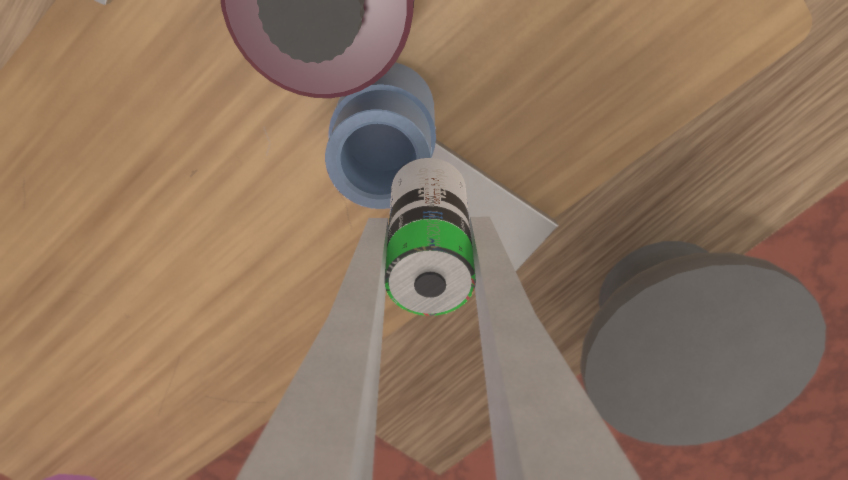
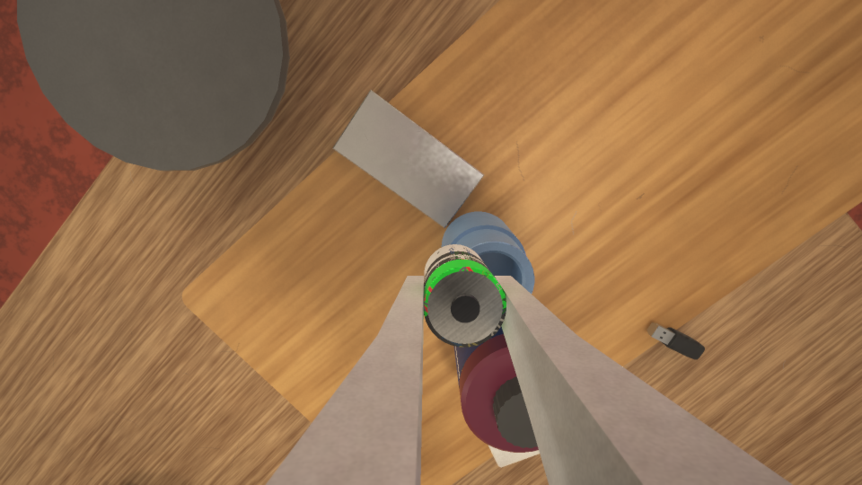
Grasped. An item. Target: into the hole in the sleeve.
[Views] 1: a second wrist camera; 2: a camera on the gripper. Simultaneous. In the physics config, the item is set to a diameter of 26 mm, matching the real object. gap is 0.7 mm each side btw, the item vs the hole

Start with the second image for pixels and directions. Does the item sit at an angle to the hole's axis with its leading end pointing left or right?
Left
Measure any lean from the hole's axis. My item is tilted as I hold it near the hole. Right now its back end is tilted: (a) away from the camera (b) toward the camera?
b
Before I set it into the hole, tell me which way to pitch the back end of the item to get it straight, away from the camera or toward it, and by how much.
Away from the camera by 7°
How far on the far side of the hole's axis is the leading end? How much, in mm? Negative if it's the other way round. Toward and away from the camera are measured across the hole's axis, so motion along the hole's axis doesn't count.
-12.2
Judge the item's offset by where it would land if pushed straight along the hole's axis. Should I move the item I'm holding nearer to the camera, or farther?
I should move it farther.
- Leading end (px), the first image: [428, 190]
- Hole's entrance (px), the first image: [378, 161]
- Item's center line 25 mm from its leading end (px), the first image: [429, 231]
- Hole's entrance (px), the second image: [492, 282]
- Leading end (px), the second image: [454, 274]
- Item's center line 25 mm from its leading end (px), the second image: [458, 288]
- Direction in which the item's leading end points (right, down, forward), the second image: [0.00, -0.14, 0.99]
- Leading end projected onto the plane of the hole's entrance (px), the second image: [453, 267]
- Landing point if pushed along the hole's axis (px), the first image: [428, 179]
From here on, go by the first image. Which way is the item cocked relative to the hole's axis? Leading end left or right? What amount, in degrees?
0°
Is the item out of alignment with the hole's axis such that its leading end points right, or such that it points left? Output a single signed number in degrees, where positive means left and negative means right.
0
